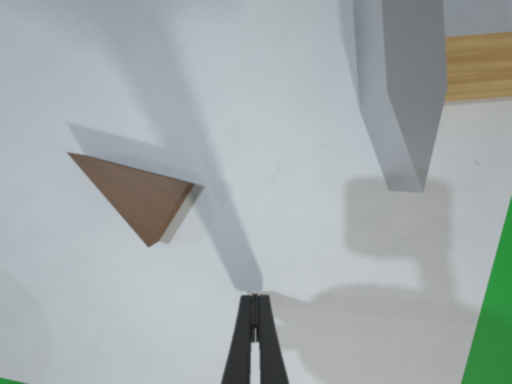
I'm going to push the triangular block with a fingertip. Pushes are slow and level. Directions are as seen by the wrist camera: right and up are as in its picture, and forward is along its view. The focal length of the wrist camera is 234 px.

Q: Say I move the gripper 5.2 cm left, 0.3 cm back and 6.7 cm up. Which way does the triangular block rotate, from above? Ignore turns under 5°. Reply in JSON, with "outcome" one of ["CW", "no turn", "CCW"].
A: {"outcome": "CCW"}

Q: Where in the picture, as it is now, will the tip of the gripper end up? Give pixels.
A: [156, 175]

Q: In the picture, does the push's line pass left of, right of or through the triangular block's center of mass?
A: Right of it
